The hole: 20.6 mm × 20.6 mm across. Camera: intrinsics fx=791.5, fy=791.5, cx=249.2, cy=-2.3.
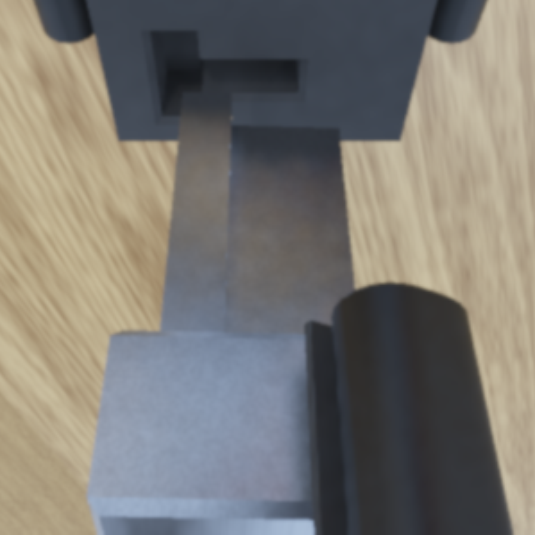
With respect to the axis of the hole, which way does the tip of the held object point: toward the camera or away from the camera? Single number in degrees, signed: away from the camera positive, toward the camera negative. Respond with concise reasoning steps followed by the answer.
If it were straight, the held object would be seen about 58° from end-on
It's seen about 51° from end-on
Its tail end leans 58 - 51 = 7° toward the camera, so its tip points away from the camera
So: +7
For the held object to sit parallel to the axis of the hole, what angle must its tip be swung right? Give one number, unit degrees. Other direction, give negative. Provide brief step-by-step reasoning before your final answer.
Tip at (260, 145)
30 mm back along its center line: (261, 372)
If it were straight, that would be at (262, 384)
The difference has a component of 2.4 px left
At about 9.37 px/mm, that's 2.4 / 9.37 = 0.3 mm
Its tail end leans asin(0.3 / 30) = 1° that way, so its tip points right
So: -1
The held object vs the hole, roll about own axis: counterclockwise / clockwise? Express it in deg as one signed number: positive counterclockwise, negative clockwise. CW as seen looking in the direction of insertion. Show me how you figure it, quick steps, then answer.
Across its tip, its midline runs from (184, 143) to (336, 147)
Matched to the hole, that would run from (184, 144) to (336, 145)
So it's rolled about 2° clockwise
So: -2
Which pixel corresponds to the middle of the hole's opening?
(227, 81)
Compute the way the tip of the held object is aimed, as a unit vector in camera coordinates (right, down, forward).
[0.01, -0.65, 0.76]
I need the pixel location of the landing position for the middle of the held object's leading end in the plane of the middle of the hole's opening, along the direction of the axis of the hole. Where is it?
(259, 81)
